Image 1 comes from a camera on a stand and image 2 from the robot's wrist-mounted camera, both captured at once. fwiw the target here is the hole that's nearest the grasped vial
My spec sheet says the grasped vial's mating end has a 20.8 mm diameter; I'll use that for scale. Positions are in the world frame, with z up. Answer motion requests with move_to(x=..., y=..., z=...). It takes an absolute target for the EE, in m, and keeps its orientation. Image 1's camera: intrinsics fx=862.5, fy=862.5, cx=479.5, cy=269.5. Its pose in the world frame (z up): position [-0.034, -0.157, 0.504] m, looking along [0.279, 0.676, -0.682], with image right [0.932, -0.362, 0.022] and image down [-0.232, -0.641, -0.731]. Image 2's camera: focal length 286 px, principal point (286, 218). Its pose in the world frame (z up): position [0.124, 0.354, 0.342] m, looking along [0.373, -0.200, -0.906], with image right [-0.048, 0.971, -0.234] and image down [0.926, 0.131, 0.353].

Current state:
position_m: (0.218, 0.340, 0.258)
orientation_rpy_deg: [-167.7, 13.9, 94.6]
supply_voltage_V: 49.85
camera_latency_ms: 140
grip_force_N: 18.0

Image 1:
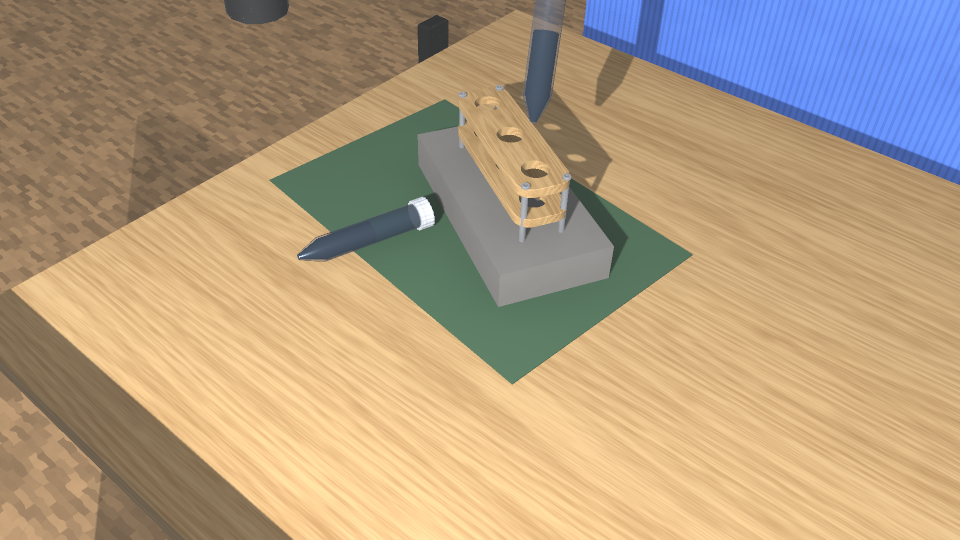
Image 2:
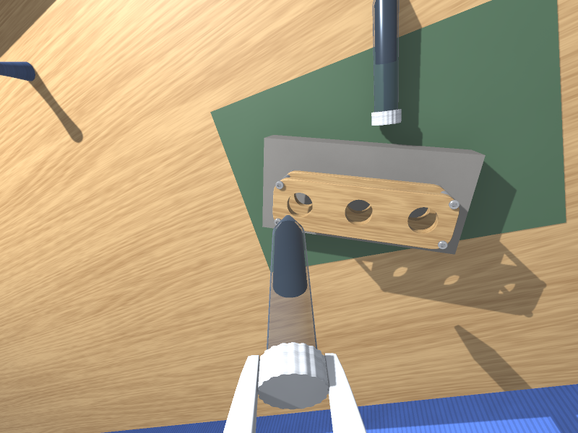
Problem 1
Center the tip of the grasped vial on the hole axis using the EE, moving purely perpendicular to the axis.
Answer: move_to(x=0.223, y=0.340, z=0.258)
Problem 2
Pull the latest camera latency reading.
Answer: 140 ms
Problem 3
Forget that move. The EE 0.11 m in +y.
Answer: move_to(x=0.218, y=0.450, z=0.258)
